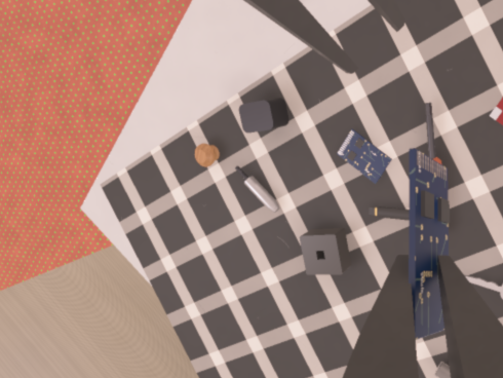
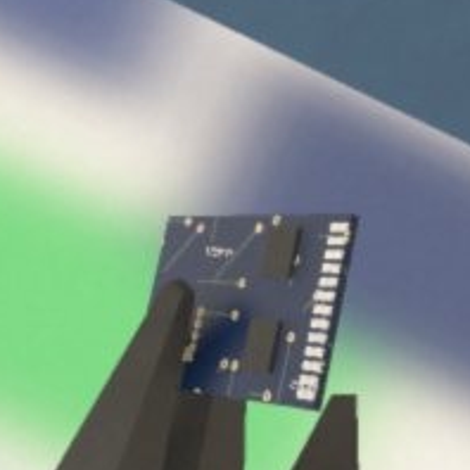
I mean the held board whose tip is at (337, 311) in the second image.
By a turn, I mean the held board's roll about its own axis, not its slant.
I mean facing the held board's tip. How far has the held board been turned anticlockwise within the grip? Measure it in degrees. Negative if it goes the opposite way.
-23

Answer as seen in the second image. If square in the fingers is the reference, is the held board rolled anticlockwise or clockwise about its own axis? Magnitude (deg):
clockwise, 23°

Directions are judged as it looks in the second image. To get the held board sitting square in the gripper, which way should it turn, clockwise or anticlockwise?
anticlockwise
